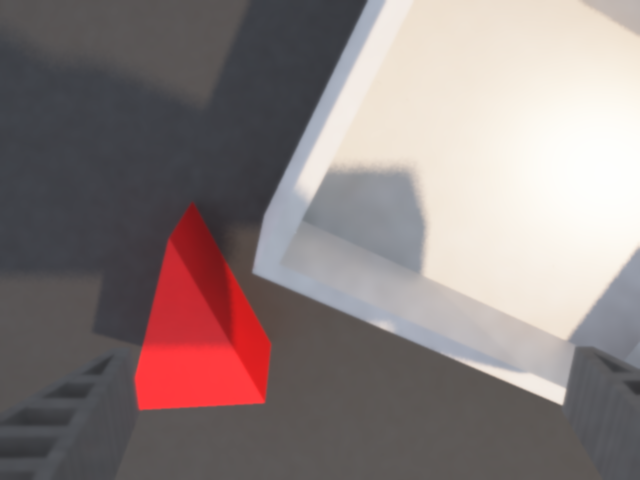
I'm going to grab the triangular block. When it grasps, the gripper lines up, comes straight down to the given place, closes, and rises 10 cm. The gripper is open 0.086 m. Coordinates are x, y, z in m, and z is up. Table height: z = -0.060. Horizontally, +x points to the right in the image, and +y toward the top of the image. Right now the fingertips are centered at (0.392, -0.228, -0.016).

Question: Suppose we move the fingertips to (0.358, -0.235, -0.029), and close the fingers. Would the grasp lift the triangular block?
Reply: No

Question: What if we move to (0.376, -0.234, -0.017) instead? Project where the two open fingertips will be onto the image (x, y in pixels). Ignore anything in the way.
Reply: (62, 405) and (485, 402)

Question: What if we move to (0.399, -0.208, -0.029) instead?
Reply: (176, 262) and (588, 262)

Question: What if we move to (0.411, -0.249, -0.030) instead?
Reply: (245, 417) and (604, 415)

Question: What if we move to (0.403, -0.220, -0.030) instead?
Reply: (200, 312) and (595, 312)

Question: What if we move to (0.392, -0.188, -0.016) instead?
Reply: (105, 182) and (608, 184)
